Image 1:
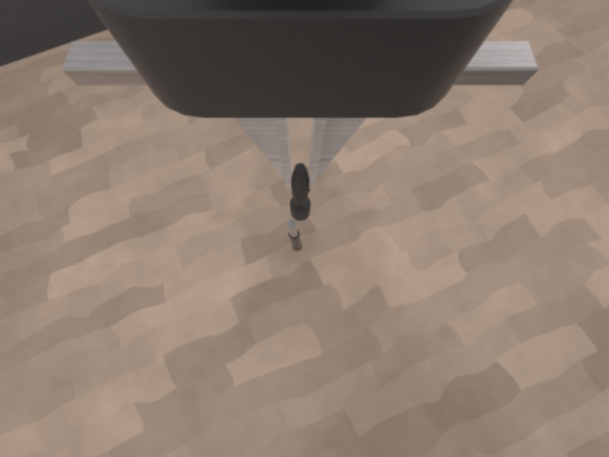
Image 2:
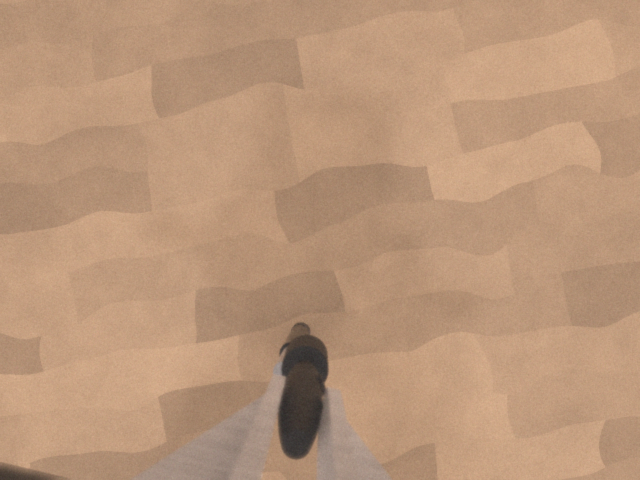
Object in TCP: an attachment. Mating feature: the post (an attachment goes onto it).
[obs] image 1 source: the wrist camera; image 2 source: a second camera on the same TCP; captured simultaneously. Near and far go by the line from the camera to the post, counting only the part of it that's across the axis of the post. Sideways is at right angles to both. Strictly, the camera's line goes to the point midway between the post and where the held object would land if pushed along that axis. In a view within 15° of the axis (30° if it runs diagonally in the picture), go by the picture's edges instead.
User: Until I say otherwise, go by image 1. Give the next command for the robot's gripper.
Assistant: Tilt the attachment's rear end 2° left, pivoting on its leading end. Move the attachment 8.3 mm left and 7.2 mm toward the camera. Then guide it straight on.
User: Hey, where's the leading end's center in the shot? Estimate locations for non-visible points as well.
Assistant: [300, 211]
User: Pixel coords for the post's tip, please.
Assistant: [291, 224]
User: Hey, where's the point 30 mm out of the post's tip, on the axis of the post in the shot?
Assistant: [287, 210]
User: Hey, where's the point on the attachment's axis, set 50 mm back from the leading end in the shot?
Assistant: [300, 182]
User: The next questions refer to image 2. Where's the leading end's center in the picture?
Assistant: [306, 355]
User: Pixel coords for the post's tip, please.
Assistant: [282, 371]
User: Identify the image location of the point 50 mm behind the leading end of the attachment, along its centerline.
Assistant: [299, 412]
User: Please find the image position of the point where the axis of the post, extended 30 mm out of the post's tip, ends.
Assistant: [269, 400]
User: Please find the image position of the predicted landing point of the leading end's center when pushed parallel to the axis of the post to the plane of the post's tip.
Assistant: [307, 353]
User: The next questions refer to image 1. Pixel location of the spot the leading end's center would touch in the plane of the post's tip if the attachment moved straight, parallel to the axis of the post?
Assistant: [300, 213]
